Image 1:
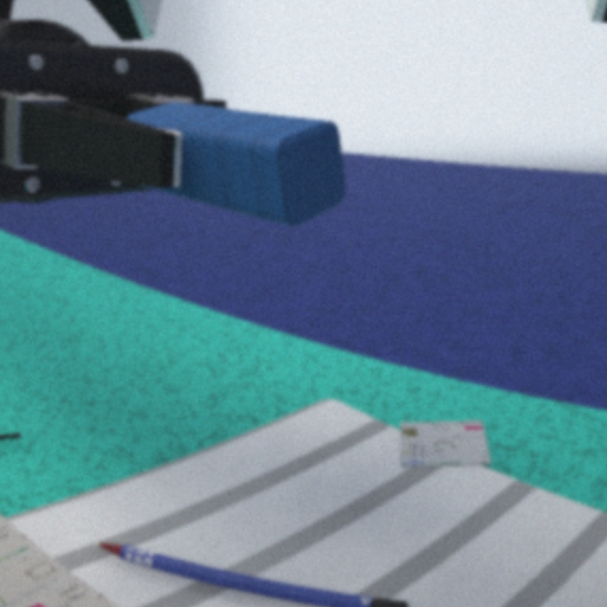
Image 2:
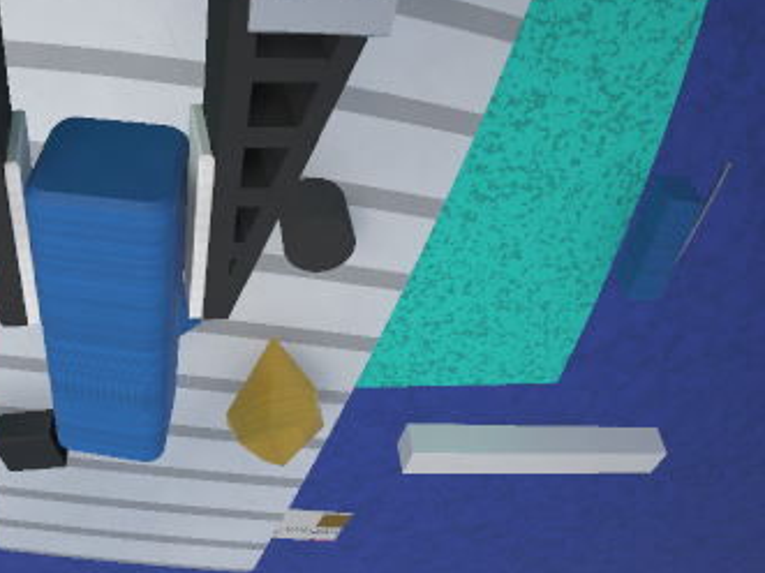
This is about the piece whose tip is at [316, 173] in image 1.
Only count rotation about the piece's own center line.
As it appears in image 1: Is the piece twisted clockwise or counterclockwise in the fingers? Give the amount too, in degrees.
counterclockwise, 13.1 degrees
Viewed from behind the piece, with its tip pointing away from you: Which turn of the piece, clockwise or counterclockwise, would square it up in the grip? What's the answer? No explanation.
counterclockwise
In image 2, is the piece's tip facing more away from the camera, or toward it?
away
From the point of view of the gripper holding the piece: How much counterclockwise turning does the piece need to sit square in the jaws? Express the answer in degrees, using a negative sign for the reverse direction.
13.1
